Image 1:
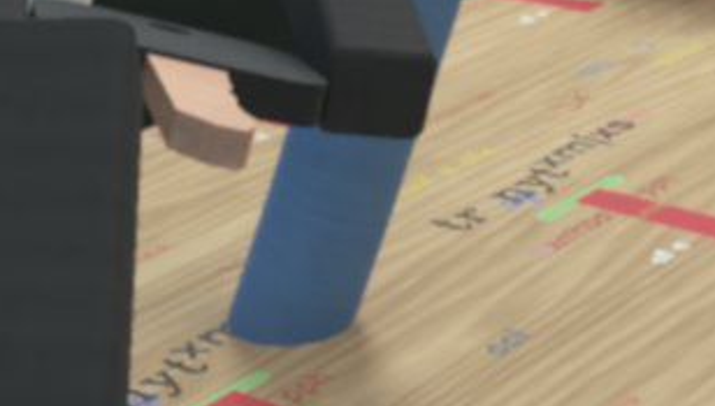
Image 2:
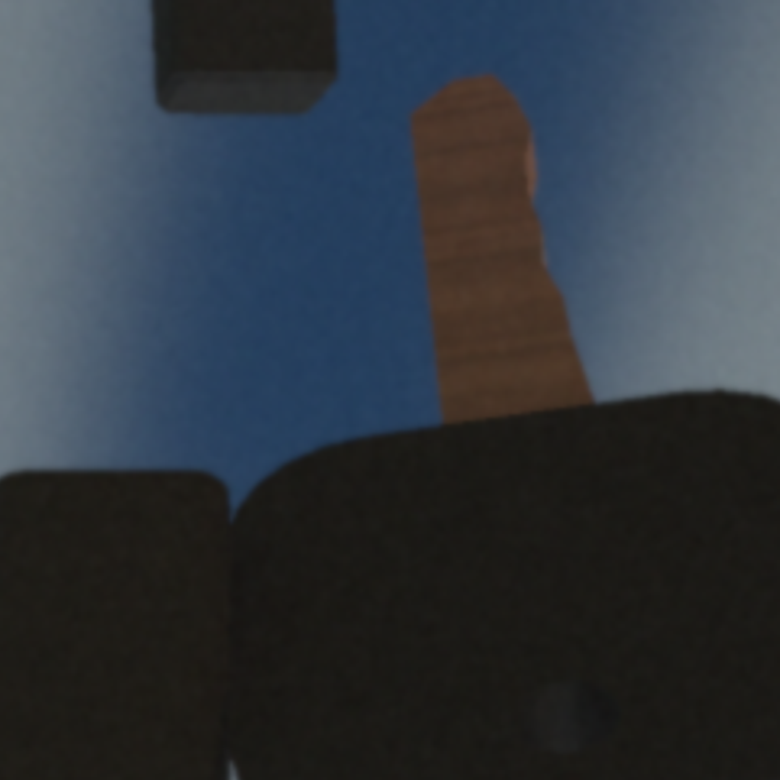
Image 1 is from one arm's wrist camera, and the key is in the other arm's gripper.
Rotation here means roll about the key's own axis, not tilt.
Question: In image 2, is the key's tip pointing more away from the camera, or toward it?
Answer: away
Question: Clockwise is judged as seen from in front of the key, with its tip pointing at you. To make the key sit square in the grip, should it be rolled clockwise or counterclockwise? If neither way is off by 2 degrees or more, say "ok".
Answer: counterclockwise
